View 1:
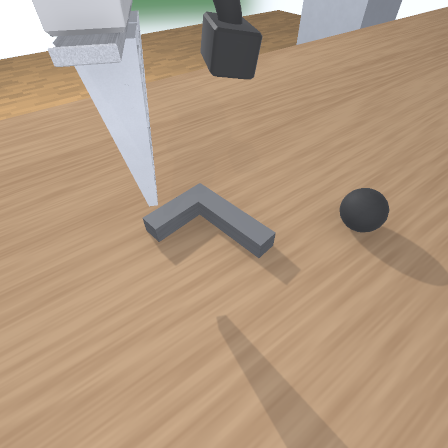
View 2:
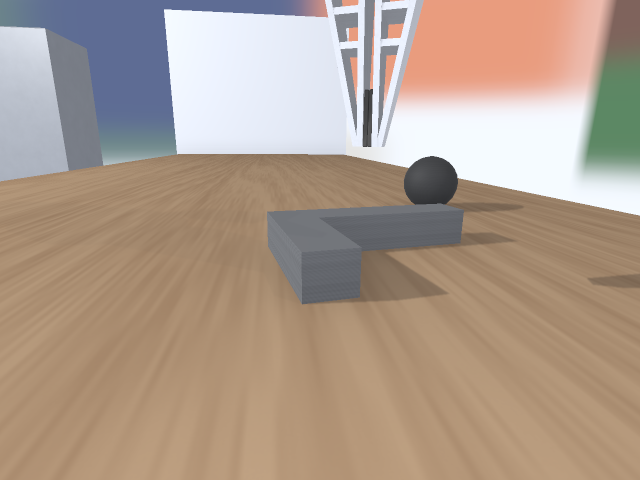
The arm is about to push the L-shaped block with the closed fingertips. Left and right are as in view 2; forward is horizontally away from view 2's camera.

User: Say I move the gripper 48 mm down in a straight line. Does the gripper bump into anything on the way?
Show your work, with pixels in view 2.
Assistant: Path of the gripper's tip: [368, 146] to [363, 283]
Height above the table: 52 mm to 4 mm
After 33 mm, a finger hits the L-shaped block at [359, 246].
Answer: Yes.
